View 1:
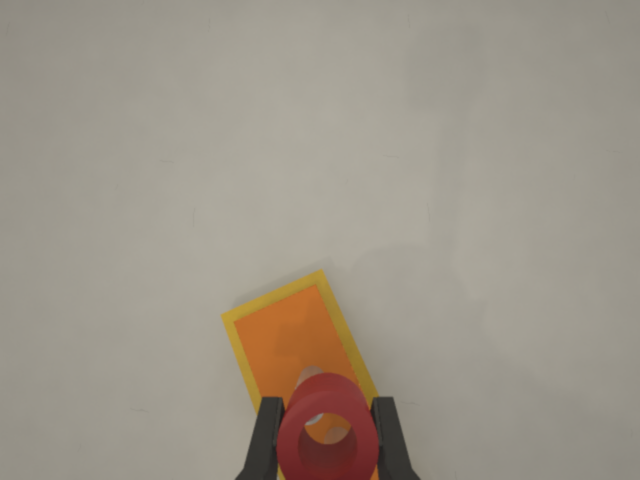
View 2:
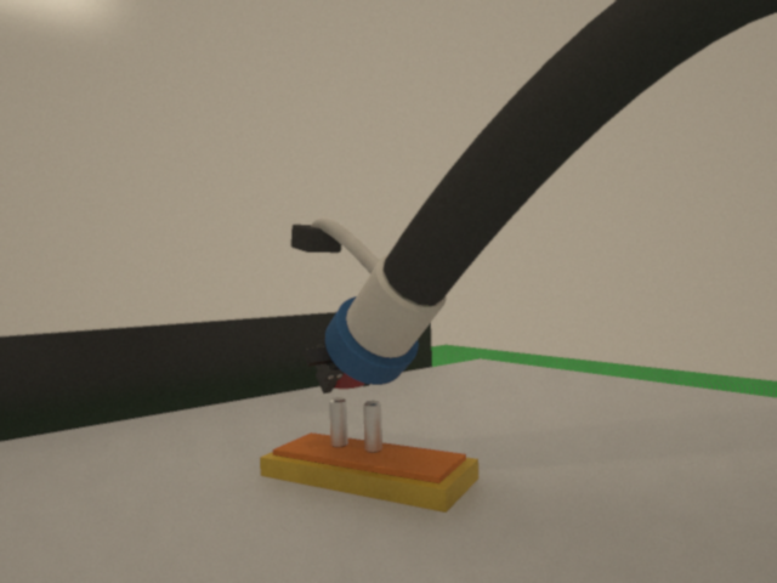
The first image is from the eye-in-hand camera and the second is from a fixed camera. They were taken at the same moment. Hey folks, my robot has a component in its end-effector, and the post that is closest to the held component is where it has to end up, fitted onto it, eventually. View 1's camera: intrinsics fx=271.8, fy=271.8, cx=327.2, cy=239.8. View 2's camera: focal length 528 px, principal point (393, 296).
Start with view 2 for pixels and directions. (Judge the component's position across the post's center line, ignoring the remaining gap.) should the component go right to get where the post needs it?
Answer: no

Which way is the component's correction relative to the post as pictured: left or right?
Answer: Left

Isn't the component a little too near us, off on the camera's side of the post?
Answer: No
